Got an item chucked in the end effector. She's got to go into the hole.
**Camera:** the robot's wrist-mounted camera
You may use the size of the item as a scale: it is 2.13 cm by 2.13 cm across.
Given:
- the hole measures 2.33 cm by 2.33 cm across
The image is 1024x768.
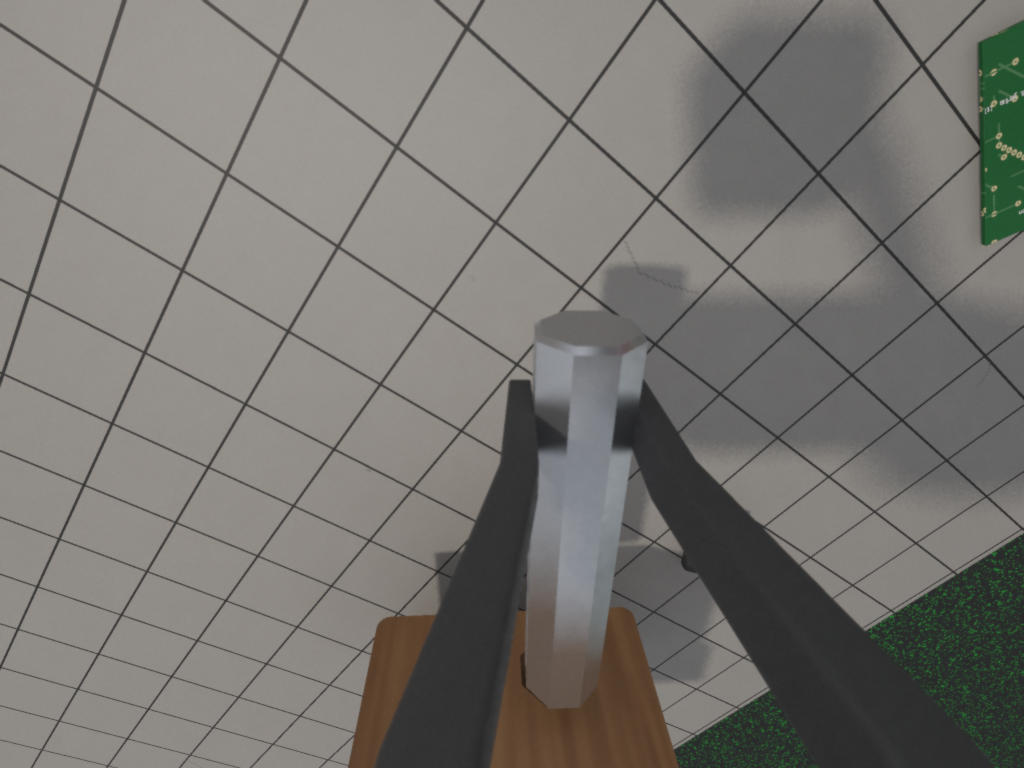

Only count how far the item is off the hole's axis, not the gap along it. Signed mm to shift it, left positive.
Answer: 1.3 mm
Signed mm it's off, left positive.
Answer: -1.3 mm
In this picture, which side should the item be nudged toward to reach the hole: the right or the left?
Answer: It should be nudged toward the left.
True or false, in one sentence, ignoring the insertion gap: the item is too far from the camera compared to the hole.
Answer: False, it is not too far from the camera.
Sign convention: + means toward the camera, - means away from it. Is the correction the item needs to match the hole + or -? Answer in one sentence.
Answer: The correction is -.
